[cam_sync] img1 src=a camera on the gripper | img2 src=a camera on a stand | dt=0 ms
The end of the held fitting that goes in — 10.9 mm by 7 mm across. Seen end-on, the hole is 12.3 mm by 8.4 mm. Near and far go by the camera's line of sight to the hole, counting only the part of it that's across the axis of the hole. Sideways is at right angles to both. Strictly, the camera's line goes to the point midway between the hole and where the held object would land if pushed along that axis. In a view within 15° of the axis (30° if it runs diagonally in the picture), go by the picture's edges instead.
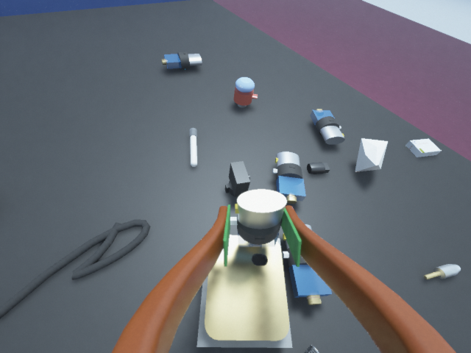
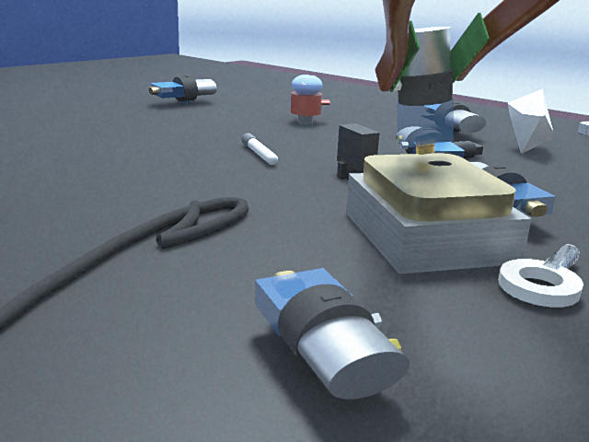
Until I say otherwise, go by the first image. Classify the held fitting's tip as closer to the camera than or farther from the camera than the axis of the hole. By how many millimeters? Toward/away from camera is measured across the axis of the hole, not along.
farther, 8.6 mm
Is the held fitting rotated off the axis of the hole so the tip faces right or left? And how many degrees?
right, 7°
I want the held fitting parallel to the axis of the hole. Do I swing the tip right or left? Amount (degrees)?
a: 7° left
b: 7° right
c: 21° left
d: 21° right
a
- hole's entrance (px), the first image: [259, 259]
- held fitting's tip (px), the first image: [255, 243]
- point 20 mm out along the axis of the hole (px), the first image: [265, 251]
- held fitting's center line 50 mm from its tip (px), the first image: [259, 214]
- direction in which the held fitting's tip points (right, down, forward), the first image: [0.02, 0.61, 0.79]
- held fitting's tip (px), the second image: [425, 152]
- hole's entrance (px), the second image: [439, 163]
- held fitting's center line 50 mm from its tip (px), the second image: [424, 61]
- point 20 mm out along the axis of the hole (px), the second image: [444, 127]
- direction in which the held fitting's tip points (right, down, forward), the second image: [0.09, 0.92, 0.39]
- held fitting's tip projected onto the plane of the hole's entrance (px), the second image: [424, 157]
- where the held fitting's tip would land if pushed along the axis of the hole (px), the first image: [255, 244]
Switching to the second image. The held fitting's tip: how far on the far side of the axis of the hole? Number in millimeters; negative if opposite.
9.3
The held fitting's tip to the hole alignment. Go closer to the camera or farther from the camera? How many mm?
closer, 9.3 mm
